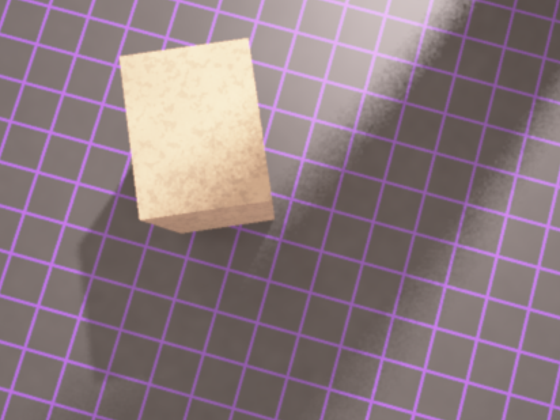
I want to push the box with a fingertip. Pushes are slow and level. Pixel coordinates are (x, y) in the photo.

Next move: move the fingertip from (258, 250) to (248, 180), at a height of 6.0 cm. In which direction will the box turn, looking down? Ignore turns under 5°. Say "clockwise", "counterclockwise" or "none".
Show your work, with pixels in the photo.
In the photo, it goes mostly up.
The center of mass is at (209, 150). Projected to the push's height, it's at (202, 139).
The push's line passes right of the center of mass.
Pushing up, right of the center of mass, turns it counterclockwise.
Answer: counterclockwise
